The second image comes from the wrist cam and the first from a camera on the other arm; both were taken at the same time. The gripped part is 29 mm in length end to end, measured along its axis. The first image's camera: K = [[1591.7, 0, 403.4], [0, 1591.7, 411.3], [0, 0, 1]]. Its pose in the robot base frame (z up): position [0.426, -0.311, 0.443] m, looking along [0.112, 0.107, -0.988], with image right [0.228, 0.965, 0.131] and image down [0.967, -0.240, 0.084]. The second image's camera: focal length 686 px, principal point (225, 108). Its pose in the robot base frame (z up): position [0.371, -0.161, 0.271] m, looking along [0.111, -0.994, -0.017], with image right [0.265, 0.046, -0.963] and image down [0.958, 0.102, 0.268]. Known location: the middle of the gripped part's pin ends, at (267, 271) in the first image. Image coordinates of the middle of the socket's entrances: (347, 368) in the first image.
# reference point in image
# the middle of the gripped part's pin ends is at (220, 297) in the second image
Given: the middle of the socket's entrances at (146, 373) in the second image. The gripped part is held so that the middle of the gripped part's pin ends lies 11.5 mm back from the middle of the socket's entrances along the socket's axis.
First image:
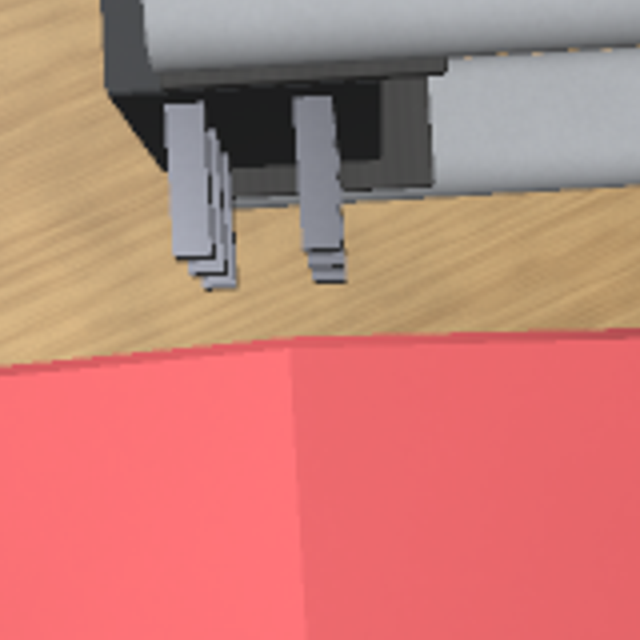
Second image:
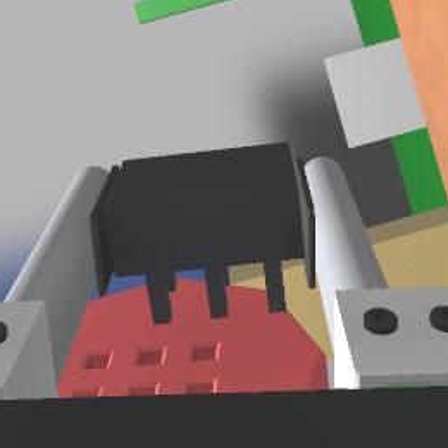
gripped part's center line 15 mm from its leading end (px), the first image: (259, 124)
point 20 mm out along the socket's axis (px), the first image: (334, 149)
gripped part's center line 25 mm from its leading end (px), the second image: (205, 191)
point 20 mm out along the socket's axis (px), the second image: (131, 290)
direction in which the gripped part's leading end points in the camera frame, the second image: [0.12, 0.95, 0.29]
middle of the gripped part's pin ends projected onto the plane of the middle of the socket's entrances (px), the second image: (227, 342)
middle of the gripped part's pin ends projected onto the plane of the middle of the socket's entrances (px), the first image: (274, 384)
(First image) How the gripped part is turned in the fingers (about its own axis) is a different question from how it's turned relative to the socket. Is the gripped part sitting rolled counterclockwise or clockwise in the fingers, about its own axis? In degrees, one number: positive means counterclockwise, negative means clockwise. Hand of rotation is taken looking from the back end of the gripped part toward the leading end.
0.0
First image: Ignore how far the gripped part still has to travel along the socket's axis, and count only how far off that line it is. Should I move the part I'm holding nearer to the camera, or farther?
I should move it nearer.
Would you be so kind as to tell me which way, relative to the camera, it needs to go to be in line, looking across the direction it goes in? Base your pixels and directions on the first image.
Toward the camera
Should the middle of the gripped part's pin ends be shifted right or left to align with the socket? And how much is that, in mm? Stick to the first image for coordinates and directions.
right, 7 mm
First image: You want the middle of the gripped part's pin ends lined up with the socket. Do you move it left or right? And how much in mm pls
right, 7 mm
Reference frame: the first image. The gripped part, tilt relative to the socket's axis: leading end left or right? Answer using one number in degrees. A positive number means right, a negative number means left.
0.0
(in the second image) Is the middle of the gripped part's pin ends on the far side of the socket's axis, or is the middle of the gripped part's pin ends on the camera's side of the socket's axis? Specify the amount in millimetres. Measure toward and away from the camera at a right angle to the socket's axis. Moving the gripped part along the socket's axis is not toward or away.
far side, 5 mm
